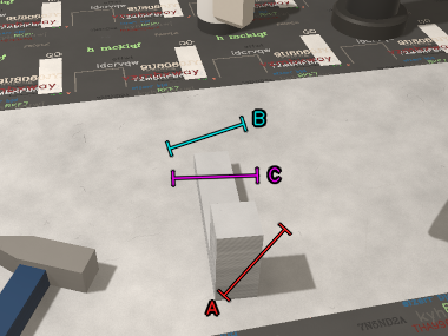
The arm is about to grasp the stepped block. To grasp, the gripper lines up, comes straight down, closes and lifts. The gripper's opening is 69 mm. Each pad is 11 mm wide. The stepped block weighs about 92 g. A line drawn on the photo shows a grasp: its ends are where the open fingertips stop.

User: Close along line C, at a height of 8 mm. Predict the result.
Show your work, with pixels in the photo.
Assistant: Open fingertips: [173, 178] and [257, 175]
Way in: clear.
The fingers overlap it by 8 mm from their tips.
Width at the pads: 28 mm
Once gripped, the pads press on it head-on.
Weight: about 92 g
Center of mass: [226, 226], 67 mm horizontally from the middle of where it's gripped
The pads can hold that.
Answer: It's held firmly, and lifts cleanly.
